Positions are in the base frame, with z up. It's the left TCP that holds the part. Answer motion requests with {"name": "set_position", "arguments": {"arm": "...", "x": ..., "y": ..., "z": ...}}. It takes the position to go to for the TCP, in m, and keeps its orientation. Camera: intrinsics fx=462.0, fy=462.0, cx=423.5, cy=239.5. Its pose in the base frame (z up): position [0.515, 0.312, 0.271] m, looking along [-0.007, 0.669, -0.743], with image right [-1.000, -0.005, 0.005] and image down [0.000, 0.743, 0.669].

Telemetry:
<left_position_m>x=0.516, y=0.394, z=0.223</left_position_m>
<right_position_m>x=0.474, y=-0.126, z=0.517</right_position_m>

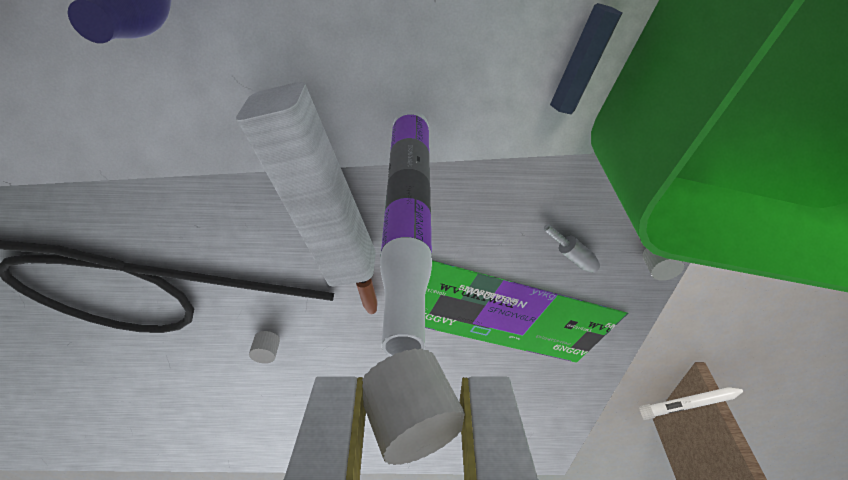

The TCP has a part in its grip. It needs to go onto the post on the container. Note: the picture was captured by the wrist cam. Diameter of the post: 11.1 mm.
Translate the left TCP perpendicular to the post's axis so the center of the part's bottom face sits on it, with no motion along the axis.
{"name": "set_position", "arguments": {"arm": "left", "x": 0.516, "y": 0.411, "z": 0.223}}
